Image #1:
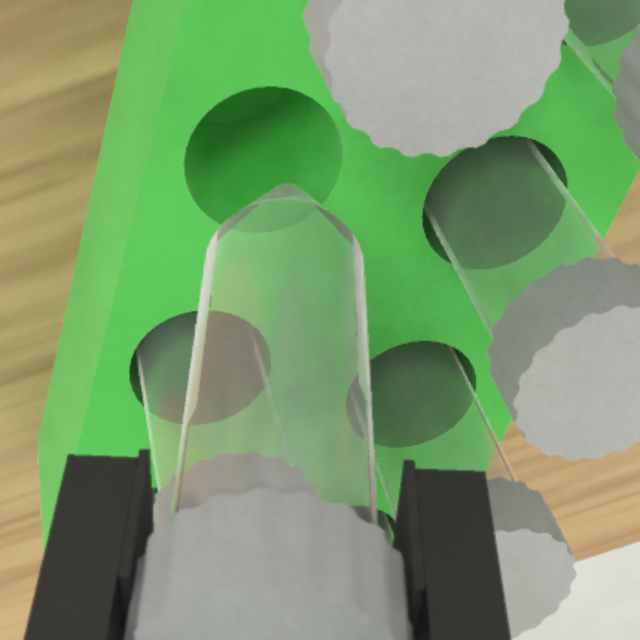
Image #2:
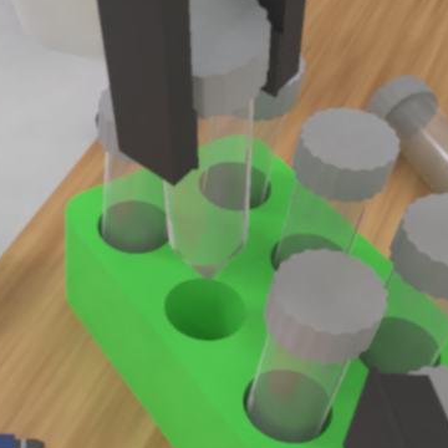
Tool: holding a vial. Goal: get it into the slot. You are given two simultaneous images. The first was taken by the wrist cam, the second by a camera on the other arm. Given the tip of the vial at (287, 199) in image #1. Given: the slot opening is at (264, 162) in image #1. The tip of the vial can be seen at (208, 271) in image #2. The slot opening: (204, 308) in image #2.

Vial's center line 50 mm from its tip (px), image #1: (279, 390)
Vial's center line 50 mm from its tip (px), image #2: (206, 169)
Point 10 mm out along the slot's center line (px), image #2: (208, 289)
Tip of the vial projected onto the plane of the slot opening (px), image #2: (202, 304)
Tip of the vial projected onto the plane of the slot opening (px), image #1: (269, 152)

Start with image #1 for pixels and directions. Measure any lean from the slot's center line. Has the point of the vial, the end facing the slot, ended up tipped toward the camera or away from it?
Away from it

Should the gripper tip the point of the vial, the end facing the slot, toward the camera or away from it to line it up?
Toward the camera

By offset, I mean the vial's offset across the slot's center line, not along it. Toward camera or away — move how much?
1.5 mm away from the camera.

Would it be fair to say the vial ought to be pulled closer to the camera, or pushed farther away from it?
pushed

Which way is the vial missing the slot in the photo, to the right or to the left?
It's missing it to the right.

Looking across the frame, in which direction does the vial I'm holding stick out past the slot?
To the right.

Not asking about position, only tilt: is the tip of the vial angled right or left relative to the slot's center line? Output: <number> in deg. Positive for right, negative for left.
11

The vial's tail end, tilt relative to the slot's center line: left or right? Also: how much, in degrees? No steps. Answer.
Left, 11°

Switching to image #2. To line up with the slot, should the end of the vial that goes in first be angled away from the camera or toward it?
toward

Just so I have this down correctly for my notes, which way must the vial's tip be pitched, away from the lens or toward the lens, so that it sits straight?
Toward
